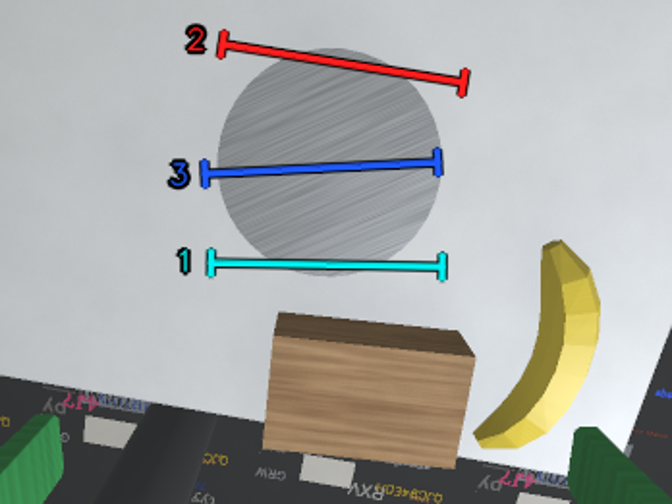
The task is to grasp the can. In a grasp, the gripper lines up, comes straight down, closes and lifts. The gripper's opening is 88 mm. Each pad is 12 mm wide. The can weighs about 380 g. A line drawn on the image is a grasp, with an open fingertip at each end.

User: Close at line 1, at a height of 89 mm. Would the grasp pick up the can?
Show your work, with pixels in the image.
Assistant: Open fingertips: (211, 262) and (442, 266)
Way in: clear.
The fingers overlap it by 21 mm from their tips.
They meet a corner or a slope.
That's too steep for friction to hold.
Answer: No.
